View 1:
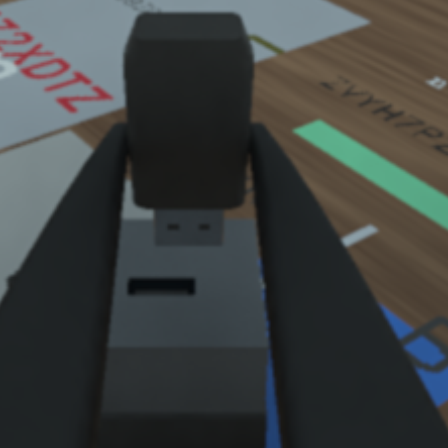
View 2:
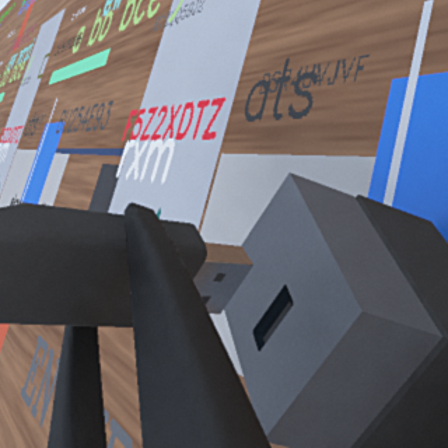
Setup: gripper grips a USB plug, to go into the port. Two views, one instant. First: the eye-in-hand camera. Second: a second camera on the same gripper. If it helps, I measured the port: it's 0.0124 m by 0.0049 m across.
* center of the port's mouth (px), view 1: (161, 286)
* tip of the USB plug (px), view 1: (189, 236)
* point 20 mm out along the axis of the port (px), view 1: (159, 196)
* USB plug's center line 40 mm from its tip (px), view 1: (188, 70)
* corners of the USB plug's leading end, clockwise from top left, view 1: (155, 226), (222, 226), (223, 246), (154, 246)
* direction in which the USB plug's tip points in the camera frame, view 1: [0.00, 0.69, 0.73]
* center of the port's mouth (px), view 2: (272, 317)
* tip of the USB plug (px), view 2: (231, 280)
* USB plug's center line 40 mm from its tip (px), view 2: (22, 264)
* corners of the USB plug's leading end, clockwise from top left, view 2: (242, 245), (255, 265), (221, 315), (209, 294)
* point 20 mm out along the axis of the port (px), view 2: (175, 288)
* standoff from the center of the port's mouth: 11.4 mm
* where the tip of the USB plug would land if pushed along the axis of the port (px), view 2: (286, 297)
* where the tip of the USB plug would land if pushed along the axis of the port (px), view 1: (189, 285)
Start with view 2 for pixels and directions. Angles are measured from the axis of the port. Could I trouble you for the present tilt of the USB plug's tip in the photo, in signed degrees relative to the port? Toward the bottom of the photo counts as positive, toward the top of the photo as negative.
-10°
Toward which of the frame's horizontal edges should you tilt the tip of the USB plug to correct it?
Toward the bottom edge
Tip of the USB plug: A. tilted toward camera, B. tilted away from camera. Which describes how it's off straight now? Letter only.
B
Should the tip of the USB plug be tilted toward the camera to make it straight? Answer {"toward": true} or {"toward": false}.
{"toward": true}
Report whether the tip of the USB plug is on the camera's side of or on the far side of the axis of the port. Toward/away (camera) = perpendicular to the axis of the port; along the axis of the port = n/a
camera's side
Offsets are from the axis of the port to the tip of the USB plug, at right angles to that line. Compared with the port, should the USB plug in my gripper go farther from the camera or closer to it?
It should go farther from the camera.
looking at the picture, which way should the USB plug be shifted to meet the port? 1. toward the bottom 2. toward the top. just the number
1
